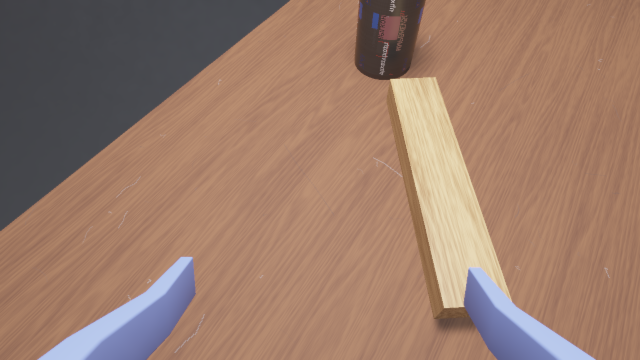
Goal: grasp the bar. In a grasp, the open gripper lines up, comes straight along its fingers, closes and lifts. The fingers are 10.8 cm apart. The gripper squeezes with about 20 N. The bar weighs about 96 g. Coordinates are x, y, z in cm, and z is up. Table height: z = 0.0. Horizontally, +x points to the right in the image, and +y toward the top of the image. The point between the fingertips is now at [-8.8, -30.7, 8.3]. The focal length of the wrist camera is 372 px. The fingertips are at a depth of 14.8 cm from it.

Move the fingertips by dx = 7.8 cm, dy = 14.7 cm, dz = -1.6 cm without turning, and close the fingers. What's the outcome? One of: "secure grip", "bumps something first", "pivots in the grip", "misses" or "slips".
misses

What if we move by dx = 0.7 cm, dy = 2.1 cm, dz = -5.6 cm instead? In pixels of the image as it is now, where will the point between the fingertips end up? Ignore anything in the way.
[340, 279]

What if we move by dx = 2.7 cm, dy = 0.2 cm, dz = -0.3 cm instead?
[396, 279]
